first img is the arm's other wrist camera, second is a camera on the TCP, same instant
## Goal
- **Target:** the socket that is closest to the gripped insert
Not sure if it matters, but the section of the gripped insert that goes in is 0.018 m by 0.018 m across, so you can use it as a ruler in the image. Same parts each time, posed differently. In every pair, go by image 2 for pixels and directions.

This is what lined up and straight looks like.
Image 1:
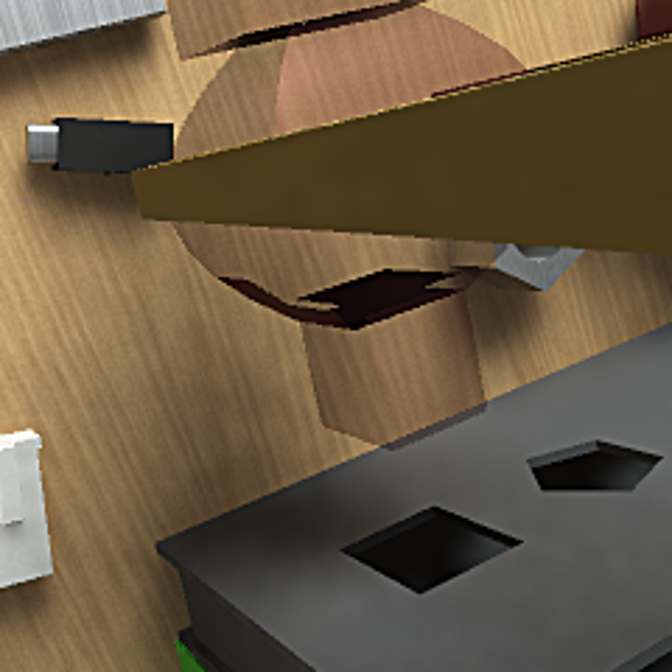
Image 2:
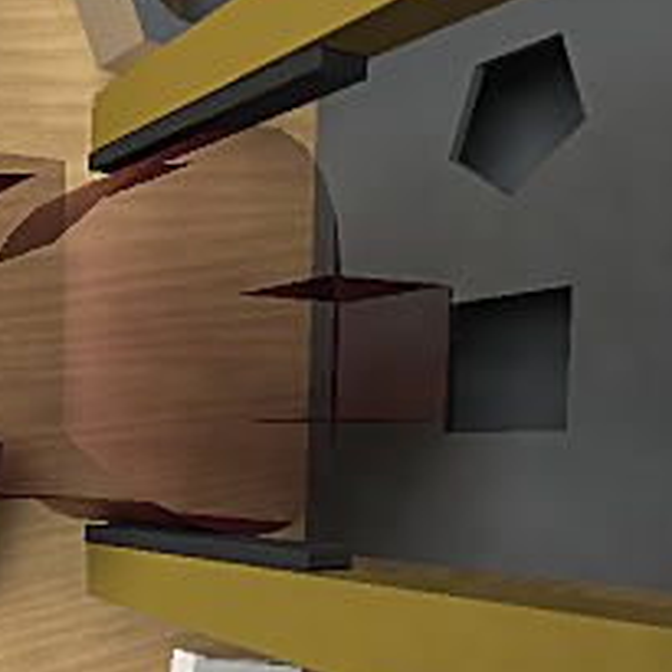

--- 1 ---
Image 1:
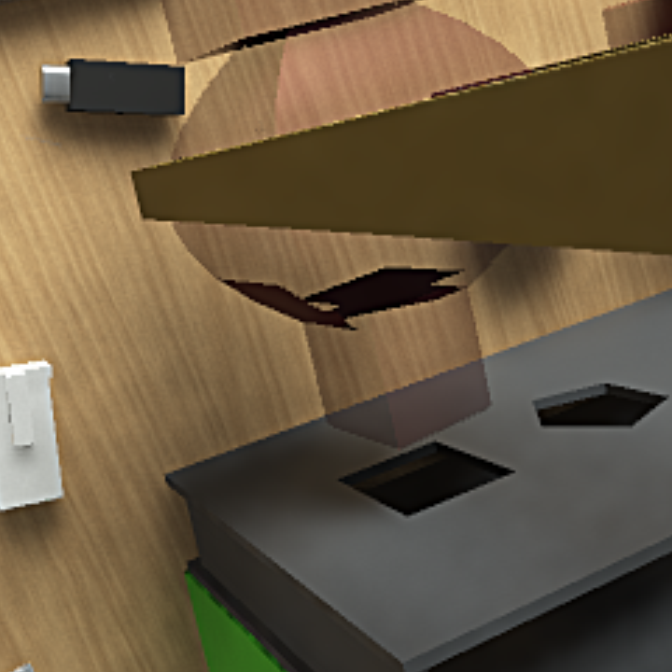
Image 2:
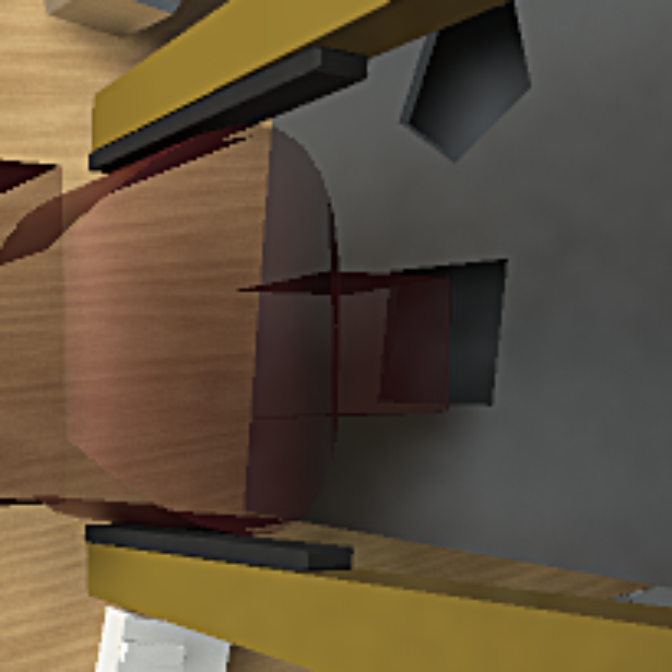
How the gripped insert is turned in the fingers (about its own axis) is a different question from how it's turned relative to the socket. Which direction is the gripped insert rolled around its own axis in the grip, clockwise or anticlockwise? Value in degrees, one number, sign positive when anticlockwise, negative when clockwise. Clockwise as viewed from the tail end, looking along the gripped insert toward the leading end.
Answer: 0
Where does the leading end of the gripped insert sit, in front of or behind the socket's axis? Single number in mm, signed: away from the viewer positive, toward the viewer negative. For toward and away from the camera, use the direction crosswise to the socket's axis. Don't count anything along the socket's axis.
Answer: -3.9
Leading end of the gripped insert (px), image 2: (398, 351)
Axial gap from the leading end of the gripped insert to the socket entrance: 11.9 mm

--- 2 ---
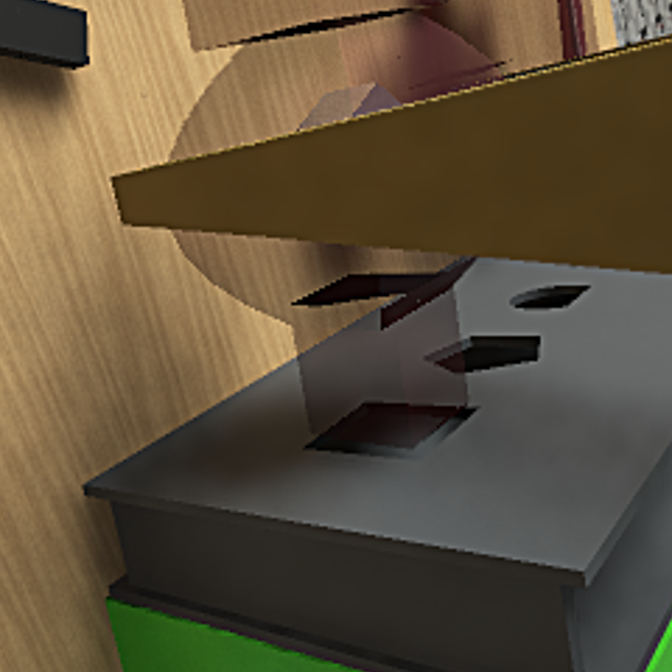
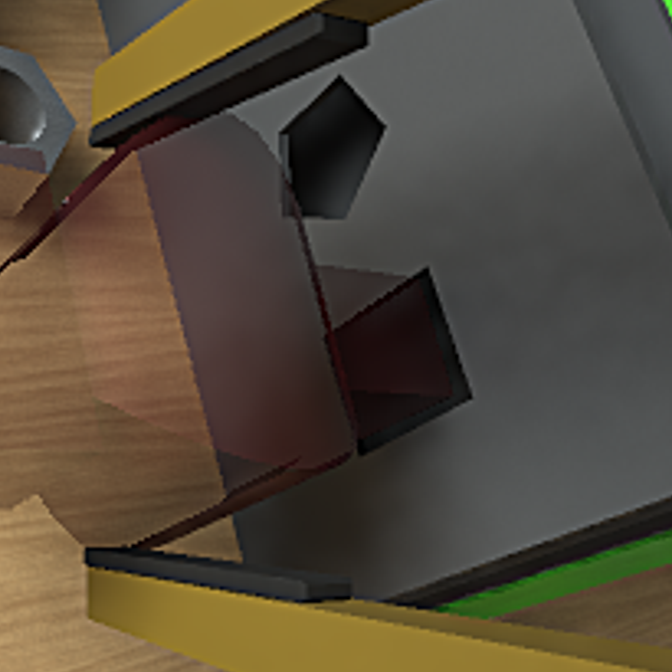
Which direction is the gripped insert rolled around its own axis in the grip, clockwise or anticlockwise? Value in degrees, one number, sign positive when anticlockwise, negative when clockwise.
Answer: 21
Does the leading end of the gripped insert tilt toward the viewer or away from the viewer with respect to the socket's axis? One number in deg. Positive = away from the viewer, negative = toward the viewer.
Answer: 2
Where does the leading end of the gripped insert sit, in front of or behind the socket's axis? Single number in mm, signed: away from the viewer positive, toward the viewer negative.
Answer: -0.1
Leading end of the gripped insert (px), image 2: (387, 364)
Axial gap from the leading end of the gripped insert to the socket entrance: 1.2 mm

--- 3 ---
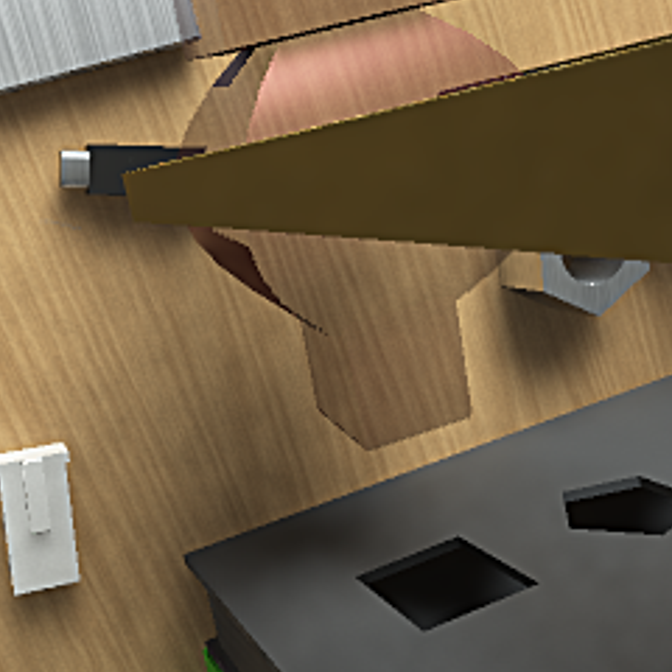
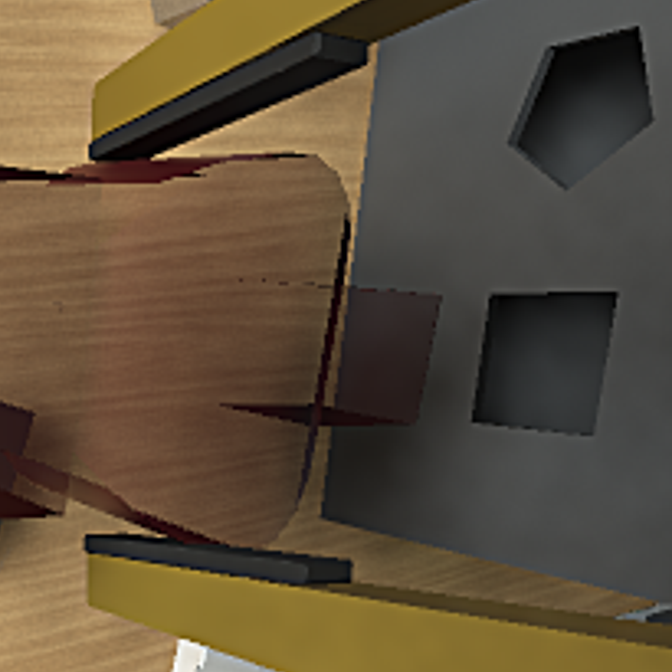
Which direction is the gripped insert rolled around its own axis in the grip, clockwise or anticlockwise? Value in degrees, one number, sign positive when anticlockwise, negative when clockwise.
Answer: -12
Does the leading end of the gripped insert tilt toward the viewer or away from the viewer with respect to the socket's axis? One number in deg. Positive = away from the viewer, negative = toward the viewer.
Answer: 6
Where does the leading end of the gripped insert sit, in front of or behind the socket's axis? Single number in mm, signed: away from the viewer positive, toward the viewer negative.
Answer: 5.9
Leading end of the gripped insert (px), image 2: (377, 352)
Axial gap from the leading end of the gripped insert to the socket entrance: 26.8 mm

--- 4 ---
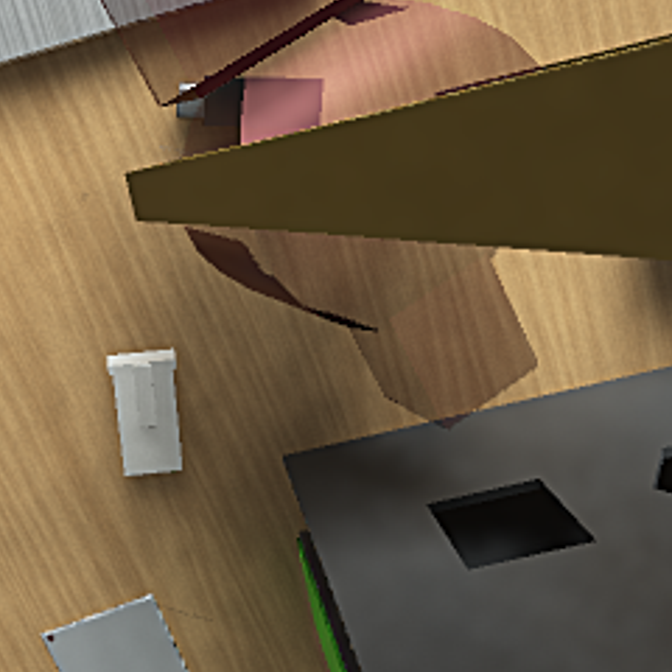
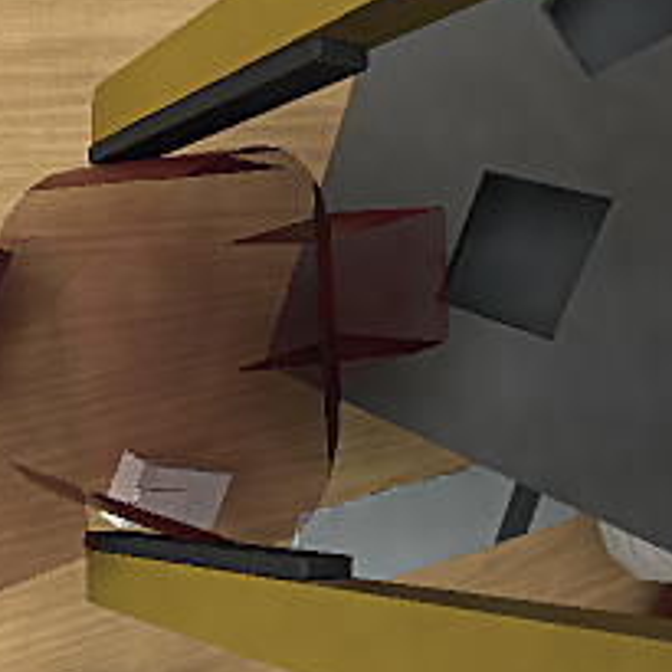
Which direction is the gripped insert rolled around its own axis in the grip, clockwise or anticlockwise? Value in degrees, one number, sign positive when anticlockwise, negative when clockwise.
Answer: -10
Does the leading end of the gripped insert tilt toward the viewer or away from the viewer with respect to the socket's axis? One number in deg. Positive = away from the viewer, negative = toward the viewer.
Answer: -4
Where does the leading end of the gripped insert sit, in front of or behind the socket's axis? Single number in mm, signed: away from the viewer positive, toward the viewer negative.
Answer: 1.1
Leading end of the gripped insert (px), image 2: (393, 273)
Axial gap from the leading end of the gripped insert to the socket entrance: 26.4 mm
